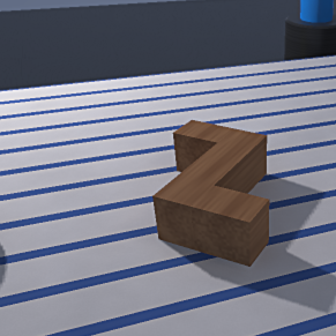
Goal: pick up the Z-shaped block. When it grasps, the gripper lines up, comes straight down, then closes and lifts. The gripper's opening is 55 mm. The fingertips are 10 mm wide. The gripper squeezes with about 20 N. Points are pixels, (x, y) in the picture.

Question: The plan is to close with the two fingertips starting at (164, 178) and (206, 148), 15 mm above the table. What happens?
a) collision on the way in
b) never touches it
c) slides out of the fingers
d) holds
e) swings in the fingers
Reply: a
